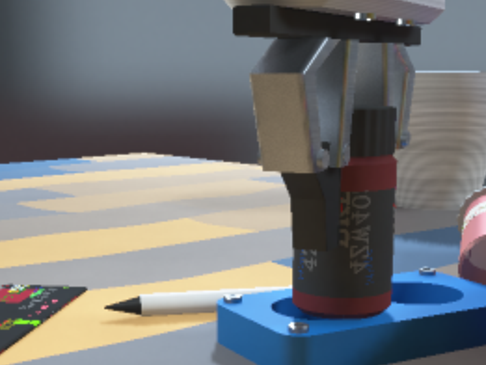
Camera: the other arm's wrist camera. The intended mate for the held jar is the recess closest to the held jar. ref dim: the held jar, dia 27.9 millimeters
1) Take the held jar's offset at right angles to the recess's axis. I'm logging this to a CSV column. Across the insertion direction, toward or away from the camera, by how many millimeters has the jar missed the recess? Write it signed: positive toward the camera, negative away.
5
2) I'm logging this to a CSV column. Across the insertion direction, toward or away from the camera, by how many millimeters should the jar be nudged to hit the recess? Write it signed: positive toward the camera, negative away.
-5
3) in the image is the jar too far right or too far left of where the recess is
too far right
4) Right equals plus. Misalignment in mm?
6 mm
